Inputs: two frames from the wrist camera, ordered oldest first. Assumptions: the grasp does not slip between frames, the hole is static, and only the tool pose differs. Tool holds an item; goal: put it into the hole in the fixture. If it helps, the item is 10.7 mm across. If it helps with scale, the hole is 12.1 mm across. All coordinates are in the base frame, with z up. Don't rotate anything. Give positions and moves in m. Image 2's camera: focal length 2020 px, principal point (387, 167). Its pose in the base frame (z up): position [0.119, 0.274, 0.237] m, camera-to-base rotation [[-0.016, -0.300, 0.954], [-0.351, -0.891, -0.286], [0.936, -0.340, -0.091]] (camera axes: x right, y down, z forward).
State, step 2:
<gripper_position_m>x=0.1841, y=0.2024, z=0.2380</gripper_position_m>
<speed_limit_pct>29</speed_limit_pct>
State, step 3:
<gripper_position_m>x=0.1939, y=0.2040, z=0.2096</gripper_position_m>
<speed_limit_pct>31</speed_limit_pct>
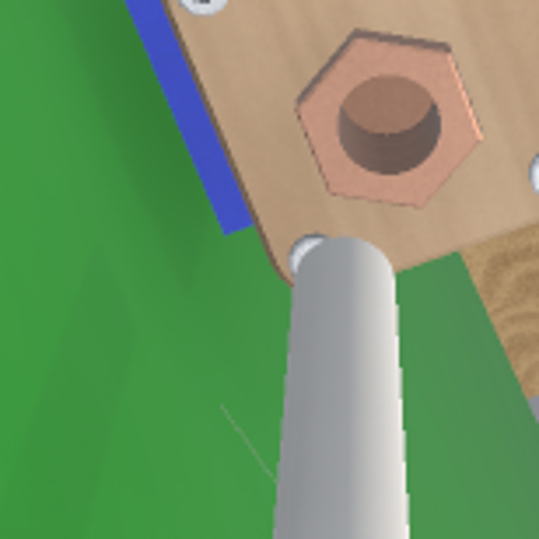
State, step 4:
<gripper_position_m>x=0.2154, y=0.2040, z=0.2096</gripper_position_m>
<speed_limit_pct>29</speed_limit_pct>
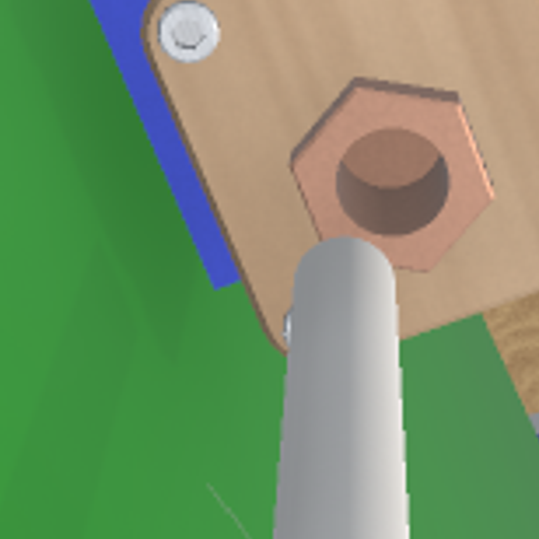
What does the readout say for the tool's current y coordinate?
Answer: 0.2040
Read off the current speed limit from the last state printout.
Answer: 29%
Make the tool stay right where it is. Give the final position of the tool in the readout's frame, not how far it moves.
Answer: x=0.2154, y=0.2040, z=0.2096
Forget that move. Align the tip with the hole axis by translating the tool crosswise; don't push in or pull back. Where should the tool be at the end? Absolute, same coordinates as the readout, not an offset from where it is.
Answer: x=0.2154, y=0.2112, z=0.2178
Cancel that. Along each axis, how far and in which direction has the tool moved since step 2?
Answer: x=0.0313, y=0.0016, z=-0.0284
